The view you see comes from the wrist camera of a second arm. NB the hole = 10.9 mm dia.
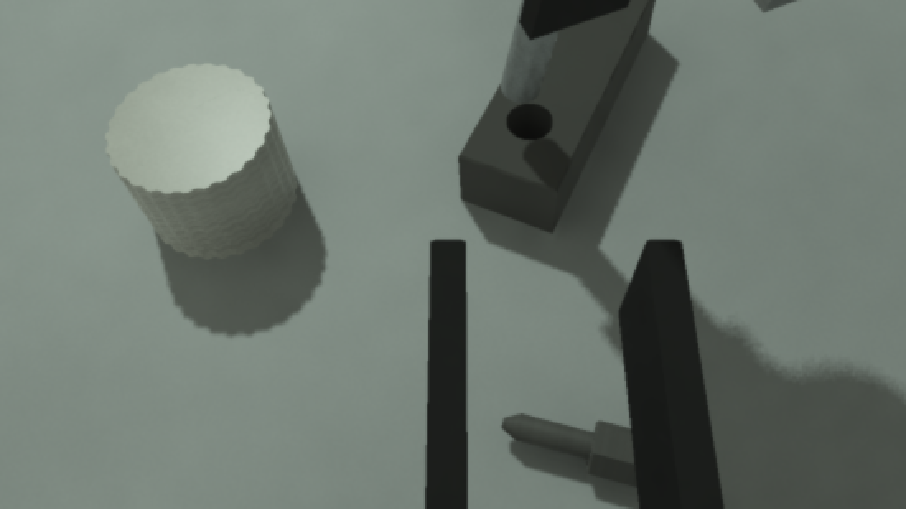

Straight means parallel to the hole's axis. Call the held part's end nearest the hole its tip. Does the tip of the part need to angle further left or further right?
Further right

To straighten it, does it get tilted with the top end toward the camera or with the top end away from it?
Top away

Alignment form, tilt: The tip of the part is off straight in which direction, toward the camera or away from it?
The tip is off straight by 5.0° away from the camera.

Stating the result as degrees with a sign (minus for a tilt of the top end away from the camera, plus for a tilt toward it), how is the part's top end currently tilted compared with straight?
+5.0°

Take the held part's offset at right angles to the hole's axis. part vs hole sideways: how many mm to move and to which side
2 mm, right

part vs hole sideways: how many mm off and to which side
2 mm, left
